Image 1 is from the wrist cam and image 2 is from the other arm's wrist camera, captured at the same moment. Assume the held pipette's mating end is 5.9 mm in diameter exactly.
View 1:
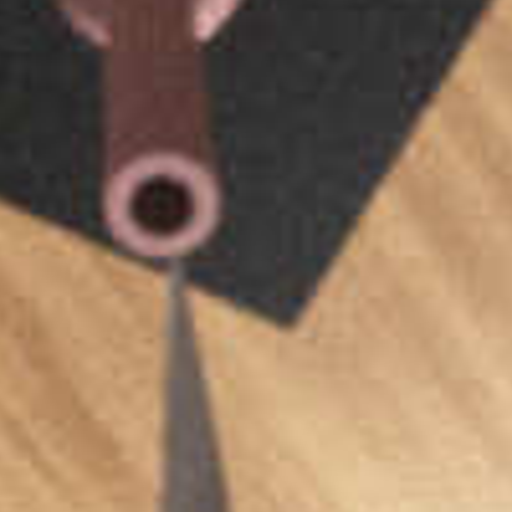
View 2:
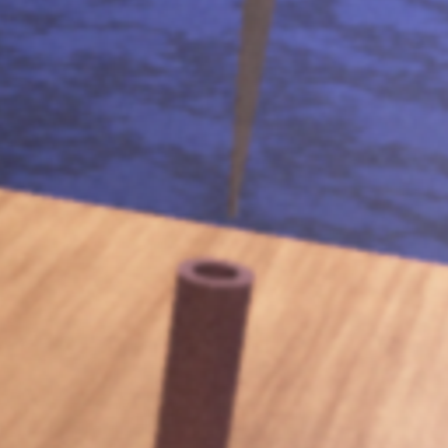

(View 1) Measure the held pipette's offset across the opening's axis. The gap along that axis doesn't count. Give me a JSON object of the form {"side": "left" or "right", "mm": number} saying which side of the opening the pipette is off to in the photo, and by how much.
{"side": "right", "mm": 1}
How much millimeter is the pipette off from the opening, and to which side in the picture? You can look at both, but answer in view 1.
1 mm to the right
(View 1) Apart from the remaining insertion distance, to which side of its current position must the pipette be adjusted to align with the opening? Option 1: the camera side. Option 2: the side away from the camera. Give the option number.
1
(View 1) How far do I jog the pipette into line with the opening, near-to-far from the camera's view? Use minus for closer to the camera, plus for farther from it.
-3 mm
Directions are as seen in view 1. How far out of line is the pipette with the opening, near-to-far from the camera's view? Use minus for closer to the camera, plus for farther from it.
+3 mm
